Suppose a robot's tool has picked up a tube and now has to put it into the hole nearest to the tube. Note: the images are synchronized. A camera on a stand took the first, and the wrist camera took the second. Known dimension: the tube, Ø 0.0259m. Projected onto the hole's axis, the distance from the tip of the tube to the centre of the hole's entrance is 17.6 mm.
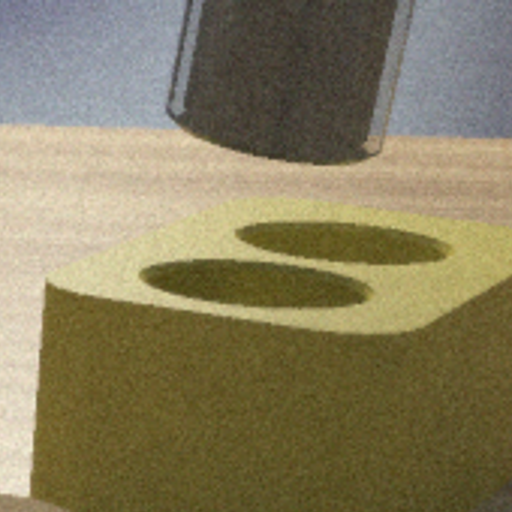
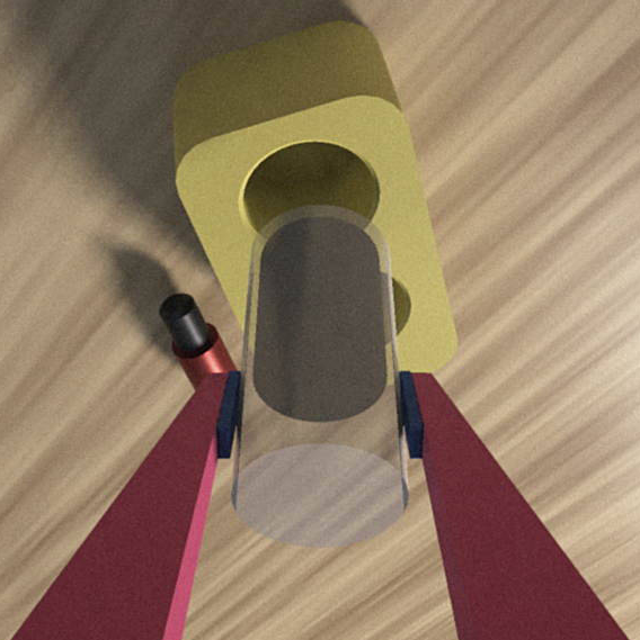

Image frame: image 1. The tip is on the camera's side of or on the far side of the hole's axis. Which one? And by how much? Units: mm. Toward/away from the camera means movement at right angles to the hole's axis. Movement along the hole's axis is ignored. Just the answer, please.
Camera's side, 0.1 mm
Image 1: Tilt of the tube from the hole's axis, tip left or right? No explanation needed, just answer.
Left
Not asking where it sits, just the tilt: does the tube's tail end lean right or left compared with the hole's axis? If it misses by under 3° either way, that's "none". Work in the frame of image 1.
Right
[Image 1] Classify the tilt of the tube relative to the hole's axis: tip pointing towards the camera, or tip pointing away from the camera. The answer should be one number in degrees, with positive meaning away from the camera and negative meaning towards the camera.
4
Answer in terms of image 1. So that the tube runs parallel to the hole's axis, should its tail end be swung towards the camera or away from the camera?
Away
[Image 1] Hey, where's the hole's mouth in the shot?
(256, 283)
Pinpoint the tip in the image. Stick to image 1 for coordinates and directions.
(272, 136)
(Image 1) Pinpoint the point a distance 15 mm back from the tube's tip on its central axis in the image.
(298, 10)
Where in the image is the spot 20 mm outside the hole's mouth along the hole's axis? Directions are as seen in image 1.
(272, 115)
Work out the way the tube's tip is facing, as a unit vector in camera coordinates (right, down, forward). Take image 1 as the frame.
[-0.15, 0.90, 0.41]
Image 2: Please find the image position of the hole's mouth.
(309, 200)
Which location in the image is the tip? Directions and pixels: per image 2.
(319, 257)
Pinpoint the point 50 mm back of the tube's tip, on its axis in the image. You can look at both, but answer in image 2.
(319, 474)
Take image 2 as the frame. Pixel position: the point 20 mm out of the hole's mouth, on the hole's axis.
(322, 265)
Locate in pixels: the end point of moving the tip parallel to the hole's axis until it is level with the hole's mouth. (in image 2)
(308, 200)
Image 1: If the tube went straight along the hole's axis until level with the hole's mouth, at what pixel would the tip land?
(258, 283)
